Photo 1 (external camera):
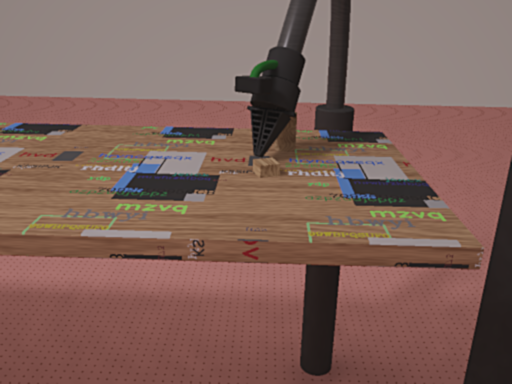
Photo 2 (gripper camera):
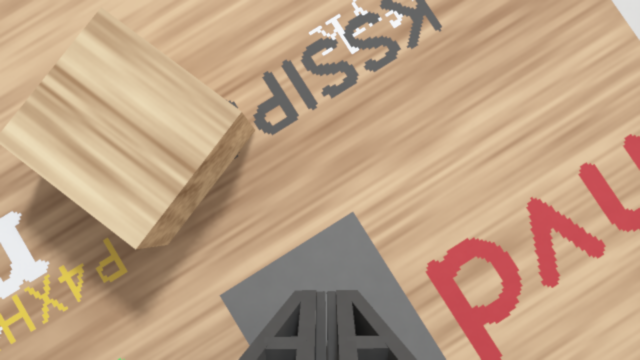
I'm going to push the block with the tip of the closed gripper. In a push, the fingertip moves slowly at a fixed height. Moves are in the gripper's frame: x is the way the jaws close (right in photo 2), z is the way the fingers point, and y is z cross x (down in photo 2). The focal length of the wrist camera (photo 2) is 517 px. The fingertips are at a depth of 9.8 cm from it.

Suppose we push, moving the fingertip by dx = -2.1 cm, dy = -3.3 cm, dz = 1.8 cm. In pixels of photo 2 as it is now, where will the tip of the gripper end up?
(215, 120)

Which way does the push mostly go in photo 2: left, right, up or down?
up

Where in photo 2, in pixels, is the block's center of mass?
(136, 134)

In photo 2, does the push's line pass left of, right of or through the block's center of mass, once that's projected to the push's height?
Right of it

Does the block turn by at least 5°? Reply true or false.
true
